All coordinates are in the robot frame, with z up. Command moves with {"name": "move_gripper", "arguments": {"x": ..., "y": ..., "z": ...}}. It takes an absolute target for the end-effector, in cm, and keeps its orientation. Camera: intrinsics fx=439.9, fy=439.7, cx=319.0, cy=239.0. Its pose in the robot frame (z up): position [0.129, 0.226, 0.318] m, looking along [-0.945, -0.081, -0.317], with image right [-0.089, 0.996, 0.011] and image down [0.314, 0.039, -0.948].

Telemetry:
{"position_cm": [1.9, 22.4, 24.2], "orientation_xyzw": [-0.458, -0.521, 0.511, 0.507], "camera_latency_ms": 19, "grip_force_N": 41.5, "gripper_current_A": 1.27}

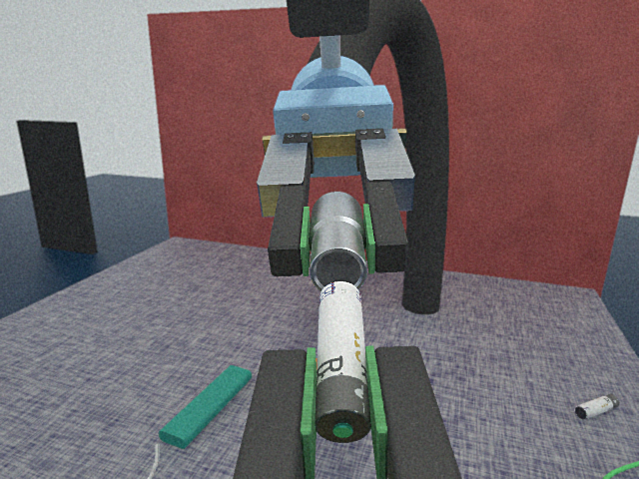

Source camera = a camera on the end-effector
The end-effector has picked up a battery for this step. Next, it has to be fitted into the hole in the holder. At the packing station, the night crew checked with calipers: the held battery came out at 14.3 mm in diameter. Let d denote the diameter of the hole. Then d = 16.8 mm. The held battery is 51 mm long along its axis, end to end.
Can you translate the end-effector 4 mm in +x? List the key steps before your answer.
Now at [1.9, 22.4, 24.2]
Move by [0.4, 0.0, 0.0]
x: 1.9 + 0.4 = 2.3
y: 22.4 + 0.0 = 22.4
z: 24.2 + 0.0 = 24.2
=> {"name": "move_gripper", "arguments": {"x": 2.3, "y": 22.4, "z": 24.2}}
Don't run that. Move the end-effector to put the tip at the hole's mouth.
{"name": "move_gripper", "arguments": {"x": 0.7, "y": 22.3, "z": 24.6}}
